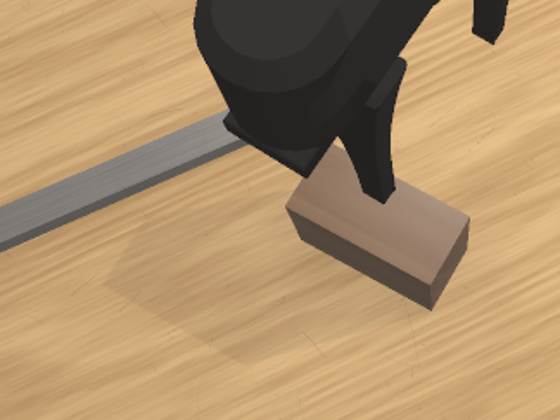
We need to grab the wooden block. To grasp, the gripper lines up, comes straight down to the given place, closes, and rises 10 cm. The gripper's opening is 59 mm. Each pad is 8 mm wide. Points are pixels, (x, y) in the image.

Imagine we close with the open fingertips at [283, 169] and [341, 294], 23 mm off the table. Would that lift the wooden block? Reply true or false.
false
